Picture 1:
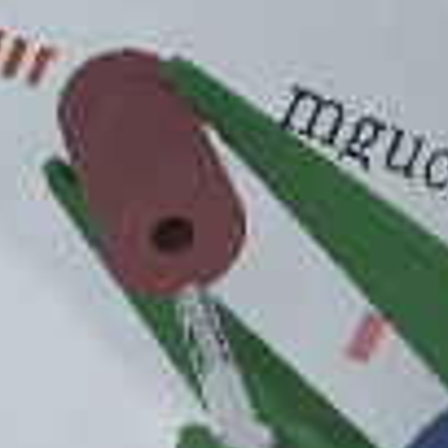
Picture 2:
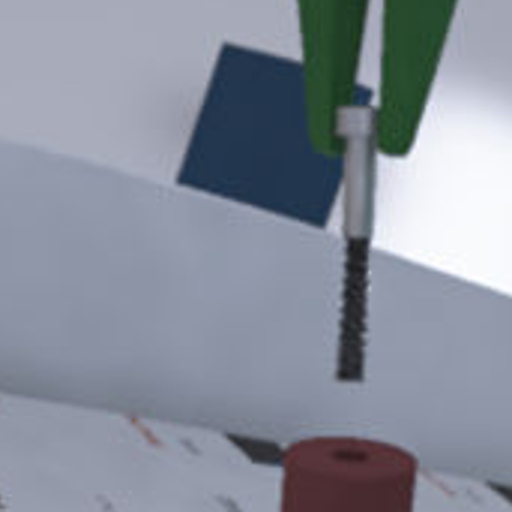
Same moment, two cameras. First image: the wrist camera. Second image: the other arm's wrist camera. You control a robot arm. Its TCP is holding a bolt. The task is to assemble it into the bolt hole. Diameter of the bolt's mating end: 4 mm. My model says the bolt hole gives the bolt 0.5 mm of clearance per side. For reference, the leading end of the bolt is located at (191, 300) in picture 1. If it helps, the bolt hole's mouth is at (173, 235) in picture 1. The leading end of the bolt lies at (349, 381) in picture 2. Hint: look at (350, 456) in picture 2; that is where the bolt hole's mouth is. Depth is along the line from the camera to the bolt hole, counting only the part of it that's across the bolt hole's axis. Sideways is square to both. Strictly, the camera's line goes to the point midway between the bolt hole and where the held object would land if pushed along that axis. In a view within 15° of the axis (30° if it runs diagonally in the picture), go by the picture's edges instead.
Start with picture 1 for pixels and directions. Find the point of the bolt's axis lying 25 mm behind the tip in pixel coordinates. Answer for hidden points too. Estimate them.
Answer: (236, 428)

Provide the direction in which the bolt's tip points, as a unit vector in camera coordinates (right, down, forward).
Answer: [0.04, -0.45, 0.89]

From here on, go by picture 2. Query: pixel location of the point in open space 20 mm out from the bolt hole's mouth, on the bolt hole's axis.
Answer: (362, 293)

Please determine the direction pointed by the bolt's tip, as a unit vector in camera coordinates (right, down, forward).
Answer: [-0.03, 0.98, 0.21]

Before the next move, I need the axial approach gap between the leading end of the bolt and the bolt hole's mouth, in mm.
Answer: 10 mm

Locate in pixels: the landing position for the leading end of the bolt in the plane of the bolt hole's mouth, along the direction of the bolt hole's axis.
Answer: (343, 460)

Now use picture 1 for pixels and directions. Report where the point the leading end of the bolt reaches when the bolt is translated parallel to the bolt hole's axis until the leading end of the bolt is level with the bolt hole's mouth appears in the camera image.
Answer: (172, 251)

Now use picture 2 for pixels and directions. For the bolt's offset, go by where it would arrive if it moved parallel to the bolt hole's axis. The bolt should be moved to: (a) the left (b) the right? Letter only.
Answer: b

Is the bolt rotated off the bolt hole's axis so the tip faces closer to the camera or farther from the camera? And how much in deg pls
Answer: Closer, 6.7°

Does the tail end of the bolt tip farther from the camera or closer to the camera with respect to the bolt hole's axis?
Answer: Farther

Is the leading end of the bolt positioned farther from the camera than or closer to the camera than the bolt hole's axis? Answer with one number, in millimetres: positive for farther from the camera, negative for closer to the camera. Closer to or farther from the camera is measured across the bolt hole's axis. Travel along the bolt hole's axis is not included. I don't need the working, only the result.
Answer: -2

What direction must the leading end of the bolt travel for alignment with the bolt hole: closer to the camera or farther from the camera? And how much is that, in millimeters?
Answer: Farther, 2 mm
